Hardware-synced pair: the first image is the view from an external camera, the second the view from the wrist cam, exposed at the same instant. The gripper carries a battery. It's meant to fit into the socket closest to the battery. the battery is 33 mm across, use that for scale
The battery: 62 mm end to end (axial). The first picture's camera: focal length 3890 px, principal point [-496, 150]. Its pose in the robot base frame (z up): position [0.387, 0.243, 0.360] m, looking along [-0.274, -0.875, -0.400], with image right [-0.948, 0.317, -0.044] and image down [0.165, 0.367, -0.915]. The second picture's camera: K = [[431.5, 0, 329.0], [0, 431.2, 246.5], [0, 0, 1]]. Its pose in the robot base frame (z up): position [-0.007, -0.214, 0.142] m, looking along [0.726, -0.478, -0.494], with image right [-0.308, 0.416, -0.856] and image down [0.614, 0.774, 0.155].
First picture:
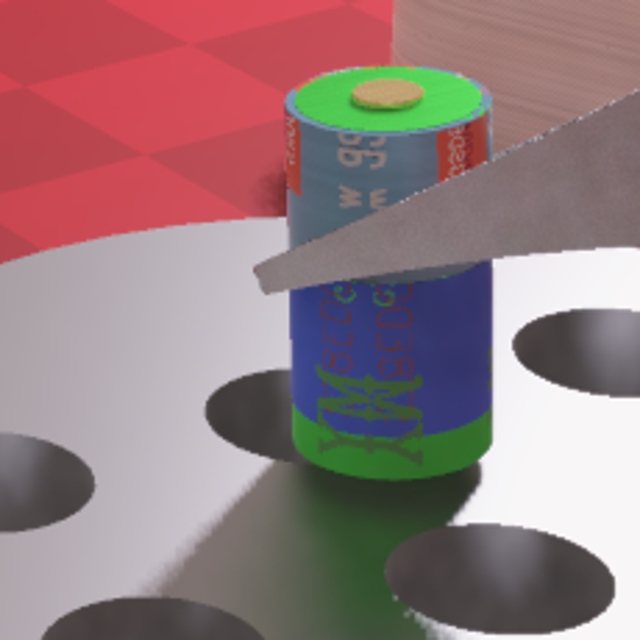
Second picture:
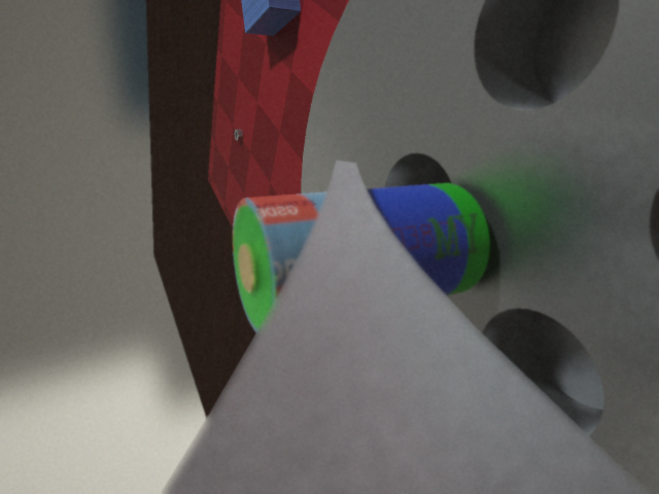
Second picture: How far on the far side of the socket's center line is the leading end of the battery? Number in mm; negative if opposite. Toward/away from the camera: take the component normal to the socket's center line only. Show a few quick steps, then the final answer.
The second picture: leading end at [447, 238], socket at [416, 207]
The first picture: leading end at [392, 438], socket at [309, 415]
Let g be the gap along the axis, d the offset away from the second picture's camera, and s the offset downward in the second picture
s ≈ 11.2 mm
In the second picture it looks -8.0 mm out along the axis: 0.75 g + 0.66 d - 0.03 s = -8.0
In the first picture it looks 13.8 mm across the axis (right is positive): -1.0 d - 0.07 s = 13.8
Solving: g = 2.6 mm, d = -14.6 mm
Final answer: -14.6

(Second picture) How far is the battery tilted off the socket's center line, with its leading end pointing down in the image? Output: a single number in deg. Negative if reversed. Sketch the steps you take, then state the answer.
Leading end at [447, 238]
50 mm back along its center line: [293, 261]
If it were straight, that would be at [299, 268]
The difference has a component of 7.6 px up in the image
At about 4.06 px/mm, that's 7.6 / 4.06 = 1.9 mm
Its rear end leans asin(1.9 / 50) = 2° that way, so its leading end points down in the image
Final answer: 2

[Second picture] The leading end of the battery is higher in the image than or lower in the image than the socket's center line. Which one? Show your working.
Leading end at [447, 238], socket at [416, 207]
Gap along the axis ≈ 2.8 mm
Pushed straight in, it lands at [454, 237]
Its miss has a component of 35.4 px down in the image
Scale that way ≈ 3.15 px/mm
Offset = 35.4 / 3.15 = 11.2 mm
Final answer: lower

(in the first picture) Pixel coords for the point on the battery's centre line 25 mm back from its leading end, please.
[390, 301]

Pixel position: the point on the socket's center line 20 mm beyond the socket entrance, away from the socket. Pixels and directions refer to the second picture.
[367, 214]

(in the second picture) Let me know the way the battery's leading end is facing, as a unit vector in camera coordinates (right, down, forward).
[0.89, -0.12, 0.44]

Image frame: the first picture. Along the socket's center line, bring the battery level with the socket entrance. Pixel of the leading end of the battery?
[391, 453]
